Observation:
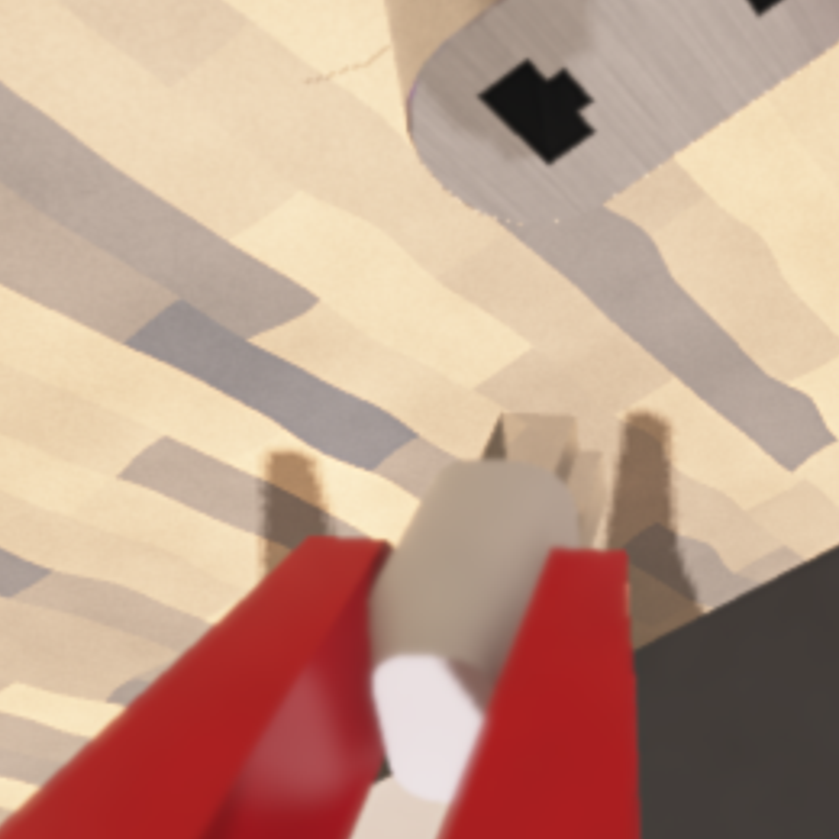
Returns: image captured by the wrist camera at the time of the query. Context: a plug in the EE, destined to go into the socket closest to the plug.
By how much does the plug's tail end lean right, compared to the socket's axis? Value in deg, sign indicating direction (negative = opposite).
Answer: -15

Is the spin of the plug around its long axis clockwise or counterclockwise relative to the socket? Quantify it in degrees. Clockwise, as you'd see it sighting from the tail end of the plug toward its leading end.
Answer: Clockwise, 34 degrees

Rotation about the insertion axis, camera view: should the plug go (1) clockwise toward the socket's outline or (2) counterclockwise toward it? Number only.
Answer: 2

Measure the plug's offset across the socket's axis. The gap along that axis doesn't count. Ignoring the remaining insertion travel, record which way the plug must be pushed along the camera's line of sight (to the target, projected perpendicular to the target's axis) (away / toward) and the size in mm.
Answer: Away, 1.8 mm

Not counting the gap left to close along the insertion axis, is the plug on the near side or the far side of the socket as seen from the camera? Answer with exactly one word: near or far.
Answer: near

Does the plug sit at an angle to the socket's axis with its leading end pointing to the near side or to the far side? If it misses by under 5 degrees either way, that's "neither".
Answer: Far side

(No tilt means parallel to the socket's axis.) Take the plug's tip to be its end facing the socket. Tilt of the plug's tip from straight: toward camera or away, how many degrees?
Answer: Away, 28°

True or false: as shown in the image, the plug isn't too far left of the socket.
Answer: False
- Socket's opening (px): (538, 114)
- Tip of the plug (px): (545, 471)
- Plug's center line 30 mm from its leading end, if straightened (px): (607, 769)
